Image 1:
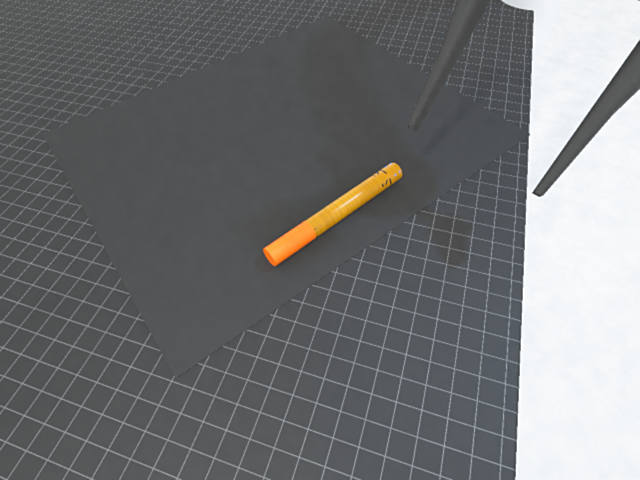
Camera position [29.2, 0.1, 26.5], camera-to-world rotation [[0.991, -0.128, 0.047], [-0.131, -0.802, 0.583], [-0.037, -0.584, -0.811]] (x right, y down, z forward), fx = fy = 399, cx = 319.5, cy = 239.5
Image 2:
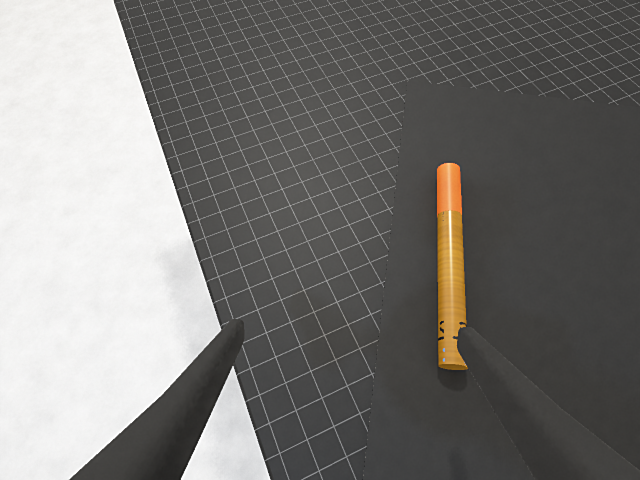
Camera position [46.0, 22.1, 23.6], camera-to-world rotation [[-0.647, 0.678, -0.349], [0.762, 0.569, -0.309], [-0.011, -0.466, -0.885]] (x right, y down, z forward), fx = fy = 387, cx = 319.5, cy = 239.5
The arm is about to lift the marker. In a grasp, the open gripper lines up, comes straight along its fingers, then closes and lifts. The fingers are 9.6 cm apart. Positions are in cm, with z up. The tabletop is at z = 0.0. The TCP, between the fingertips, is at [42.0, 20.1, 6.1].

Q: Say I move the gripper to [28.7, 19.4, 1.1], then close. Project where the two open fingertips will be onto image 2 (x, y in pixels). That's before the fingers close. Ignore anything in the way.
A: [386, 197] and [525, 201]

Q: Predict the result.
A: It's held firmly, and lifts cleanly.
